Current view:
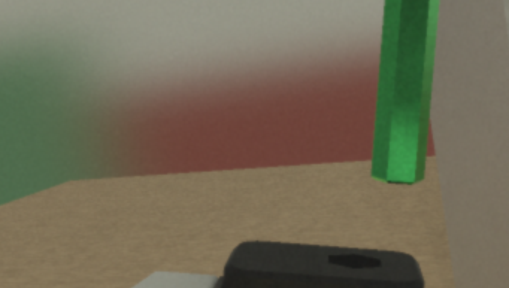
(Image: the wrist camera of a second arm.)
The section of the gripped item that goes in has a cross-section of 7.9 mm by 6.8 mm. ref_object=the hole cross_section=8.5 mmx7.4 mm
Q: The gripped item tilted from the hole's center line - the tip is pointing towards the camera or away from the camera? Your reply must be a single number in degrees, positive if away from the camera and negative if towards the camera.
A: 0

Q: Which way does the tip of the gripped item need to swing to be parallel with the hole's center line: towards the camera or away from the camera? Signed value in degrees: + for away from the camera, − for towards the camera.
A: 0

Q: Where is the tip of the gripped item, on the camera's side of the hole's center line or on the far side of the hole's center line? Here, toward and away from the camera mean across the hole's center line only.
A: far side

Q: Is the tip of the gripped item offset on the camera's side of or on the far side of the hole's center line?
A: far side
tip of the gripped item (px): x=397, y=180
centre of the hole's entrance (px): x=354, y=261
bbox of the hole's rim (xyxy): [328, 254, 381, 268]
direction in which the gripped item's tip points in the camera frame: [-0.08, 0.99, 0.13]
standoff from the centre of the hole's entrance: 0.0104 m
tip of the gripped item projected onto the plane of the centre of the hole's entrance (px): x=390, y=250
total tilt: 1°
